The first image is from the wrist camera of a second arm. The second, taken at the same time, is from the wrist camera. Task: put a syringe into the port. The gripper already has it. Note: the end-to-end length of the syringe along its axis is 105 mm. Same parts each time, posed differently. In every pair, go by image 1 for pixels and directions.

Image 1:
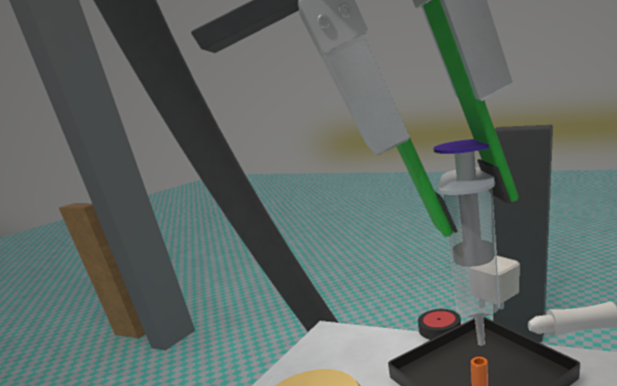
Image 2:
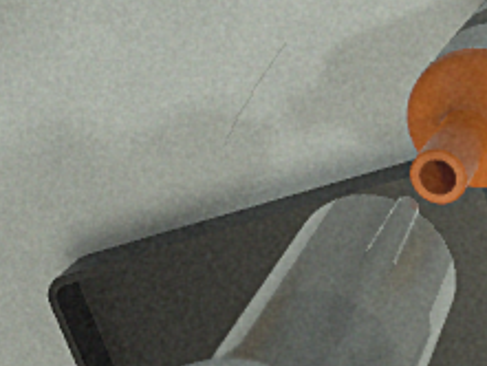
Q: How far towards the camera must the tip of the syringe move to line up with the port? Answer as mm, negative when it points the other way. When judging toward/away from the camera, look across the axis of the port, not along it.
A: 2.2
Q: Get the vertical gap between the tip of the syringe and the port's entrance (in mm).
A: 10.0 mm

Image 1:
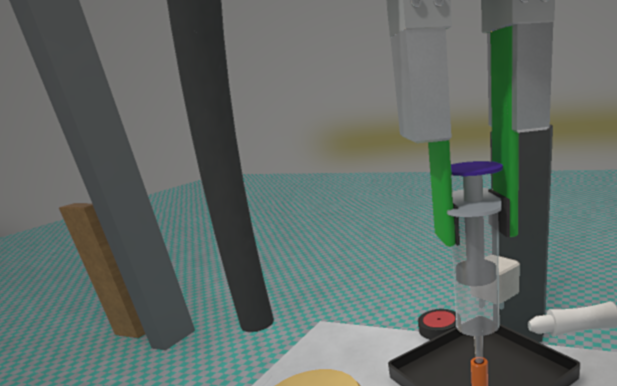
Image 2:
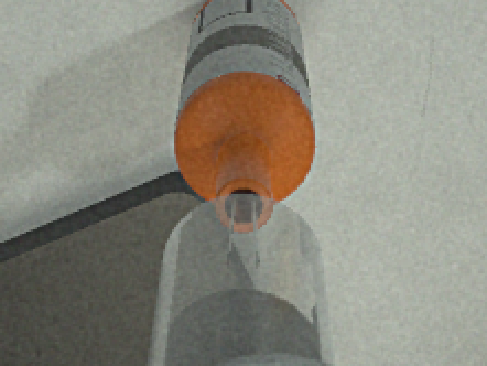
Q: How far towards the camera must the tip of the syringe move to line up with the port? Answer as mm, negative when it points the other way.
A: 0.0
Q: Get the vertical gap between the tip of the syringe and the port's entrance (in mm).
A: 0.1 mm

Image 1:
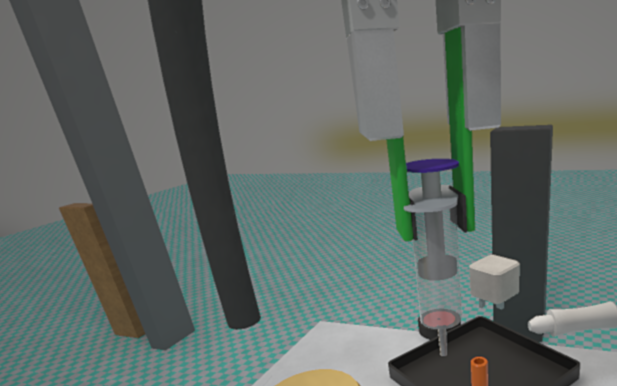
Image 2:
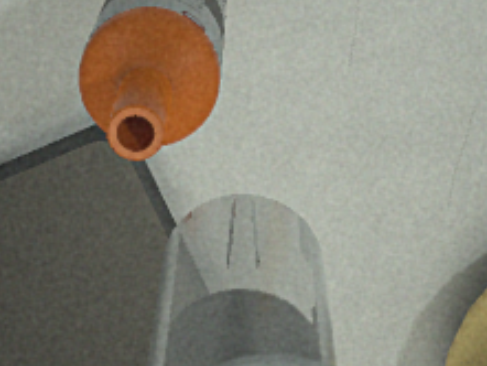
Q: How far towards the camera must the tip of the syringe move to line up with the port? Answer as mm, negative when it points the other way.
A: 5.8
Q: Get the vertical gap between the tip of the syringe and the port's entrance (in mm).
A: 1.7 mm
